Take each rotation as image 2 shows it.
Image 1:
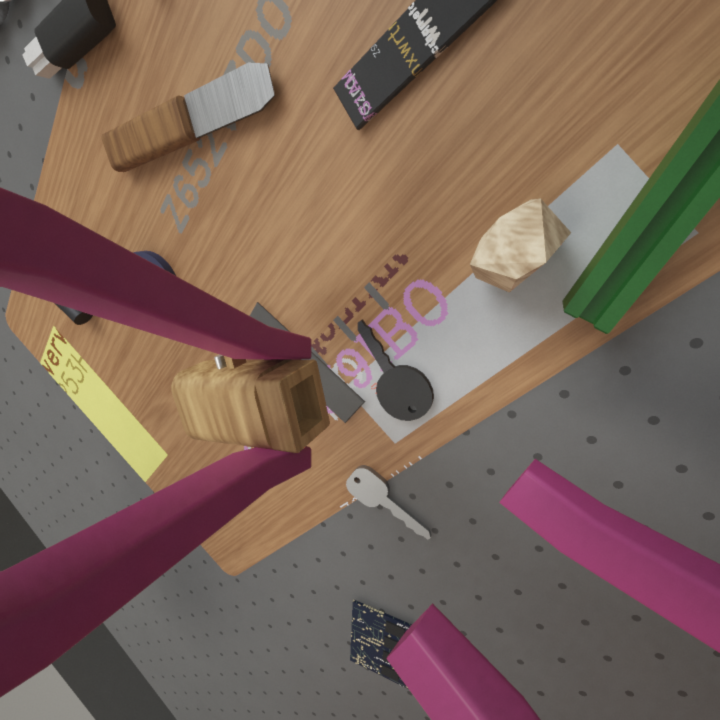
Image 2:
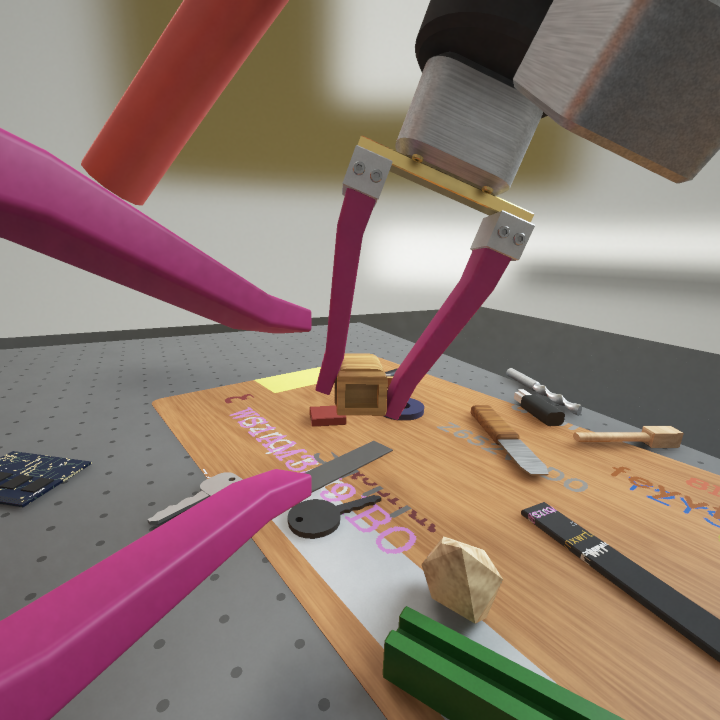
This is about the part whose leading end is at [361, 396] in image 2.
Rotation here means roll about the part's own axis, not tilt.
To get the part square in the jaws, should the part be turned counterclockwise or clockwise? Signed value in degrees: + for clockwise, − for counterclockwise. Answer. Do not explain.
+20
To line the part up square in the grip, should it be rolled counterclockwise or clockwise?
clockwise
